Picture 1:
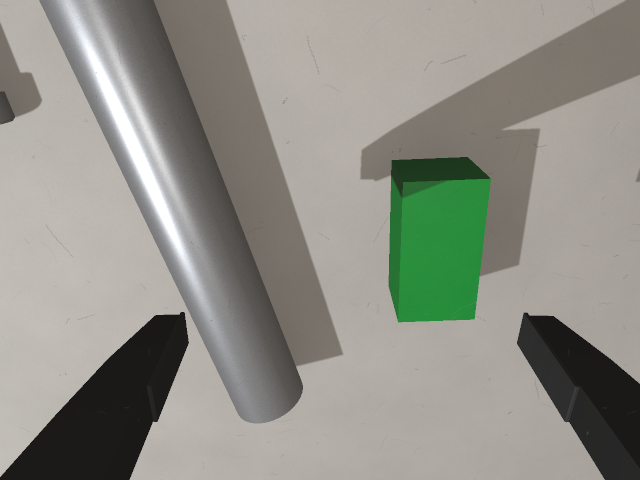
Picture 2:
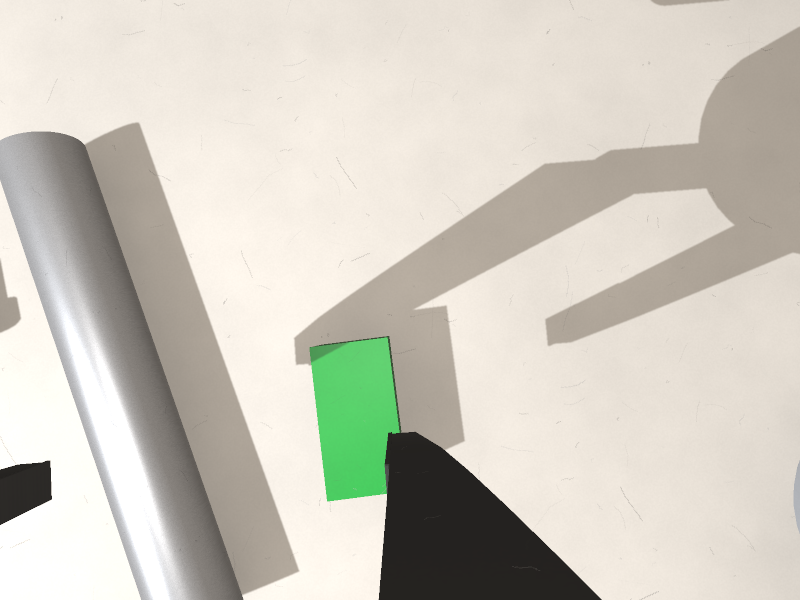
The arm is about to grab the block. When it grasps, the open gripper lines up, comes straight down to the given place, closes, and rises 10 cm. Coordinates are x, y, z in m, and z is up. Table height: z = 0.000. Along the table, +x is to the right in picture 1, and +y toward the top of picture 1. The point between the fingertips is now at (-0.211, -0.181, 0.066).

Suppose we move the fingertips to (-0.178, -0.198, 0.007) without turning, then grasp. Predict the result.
It's held firmly, and lifts cleanly.

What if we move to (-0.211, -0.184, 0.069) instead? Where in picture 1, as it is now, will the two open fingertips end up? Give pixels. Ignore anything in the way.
(185, 344) and (522, 345)

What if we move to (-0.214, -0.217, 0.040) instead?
(210, 367) and (466, 368)

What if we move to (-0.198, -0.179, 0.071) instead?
(230, 330) and (578, 331)

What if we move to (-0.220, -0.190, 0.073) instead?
(149, 371) and (489, 371)

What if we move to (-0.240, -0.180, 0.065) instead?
(80, 320) and (413, 321)

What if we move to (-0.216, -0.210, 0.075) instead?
(173, 432) and (495, 432)

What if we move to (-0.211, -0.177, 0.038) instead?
(207, 264) and (488, 265)

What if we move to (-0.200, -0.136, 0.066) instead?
(210, 165) and (601, 166)
